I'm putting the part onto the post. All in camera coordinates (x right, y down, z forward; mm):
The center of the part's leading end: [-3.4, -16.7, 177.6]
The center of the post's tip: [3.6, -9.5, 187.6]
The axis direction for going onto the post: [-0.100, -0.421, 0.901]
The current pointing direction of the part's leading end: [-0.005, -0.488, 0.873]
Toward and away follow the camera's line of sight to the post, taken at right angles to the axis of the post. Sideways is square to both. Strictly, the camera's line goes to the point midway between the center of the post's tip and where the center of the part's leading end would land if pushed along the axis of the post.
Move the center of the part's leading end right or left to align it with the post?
right

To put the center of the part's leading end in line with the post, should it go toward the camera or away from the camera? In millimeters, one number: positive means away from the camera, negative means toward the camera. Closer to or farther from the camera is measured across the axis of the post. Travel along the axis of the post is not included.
12.3

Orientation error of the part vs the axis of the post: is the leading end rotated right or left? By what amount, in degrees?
6 deg right

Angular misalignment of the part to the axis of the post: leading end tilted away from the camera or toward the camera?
toward
